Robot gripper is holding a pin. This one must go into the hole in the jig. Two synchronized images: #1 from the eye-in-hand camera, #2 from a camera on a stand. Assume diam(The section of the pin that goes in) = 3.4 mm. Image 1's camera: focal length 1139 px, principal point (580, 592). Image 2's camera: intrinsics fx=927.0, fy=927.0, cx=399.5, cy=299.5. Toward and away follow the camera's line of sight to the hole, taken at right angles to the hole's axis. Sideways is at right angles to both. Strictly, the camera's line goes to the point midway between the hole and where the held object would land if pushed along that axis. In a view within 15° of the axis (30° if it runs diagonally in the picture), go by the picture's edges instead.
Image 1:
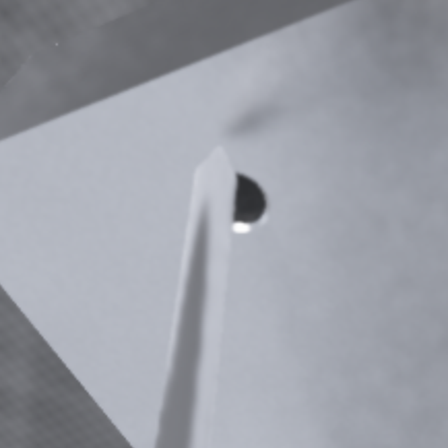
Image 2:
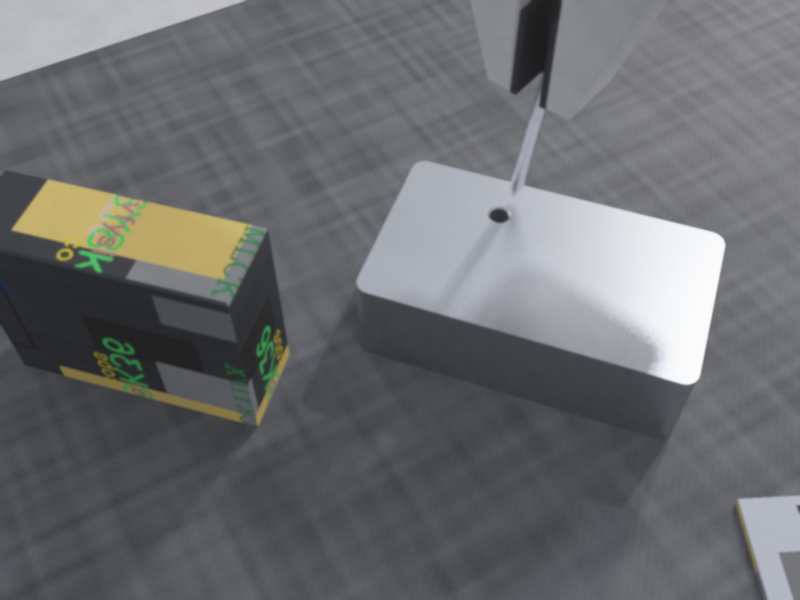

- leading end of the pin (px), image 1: (219, 148)
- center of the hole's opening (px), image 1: (237, 202)
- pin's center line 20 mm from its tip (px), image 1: (203, 281)
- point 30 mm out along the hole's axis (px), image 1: (153, 399)
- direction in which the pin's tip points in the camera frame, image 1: [-0.14, -0.76, 0.64]
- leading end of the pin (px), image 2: (513, 197)
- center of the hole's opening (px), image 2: (499, 214)
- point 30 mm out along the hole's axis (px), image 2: (510, 125)
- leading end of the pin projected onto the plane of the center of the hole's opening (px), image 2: (512, 201)
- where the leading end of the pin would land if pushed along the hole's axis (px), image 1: (223, 140)
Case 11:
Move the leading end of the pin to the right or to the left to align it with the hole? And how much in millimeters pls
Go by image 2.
2.9 mm left
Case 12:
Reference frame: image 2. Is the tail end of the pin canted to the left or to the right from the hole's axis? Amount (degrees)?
5.1° right
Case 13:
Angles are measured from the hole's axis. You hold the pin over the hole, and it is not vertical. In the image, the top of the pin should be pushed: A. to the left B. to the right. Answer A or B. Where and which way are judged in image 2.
A
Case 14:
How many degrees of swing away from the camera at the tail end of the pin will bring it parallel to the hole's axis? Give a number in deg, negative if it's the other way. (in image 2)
7.1
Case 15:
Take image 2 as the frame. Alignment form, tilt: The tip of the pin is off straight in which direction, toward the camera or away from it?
The tip is off straight by 7.1° away from the camera.
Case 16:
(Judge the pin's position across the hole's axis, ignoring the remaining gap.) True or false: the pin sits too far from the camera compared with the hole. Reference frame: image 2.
True
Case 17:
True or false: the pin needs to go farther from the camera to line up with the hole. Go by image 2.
False
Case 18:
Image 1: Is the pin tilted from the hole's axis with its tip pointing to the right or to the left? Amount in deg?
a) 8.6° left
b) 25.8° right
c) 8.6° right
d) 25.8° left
a
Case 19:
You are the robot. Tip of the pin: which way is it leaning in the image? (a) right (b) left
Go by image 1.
b
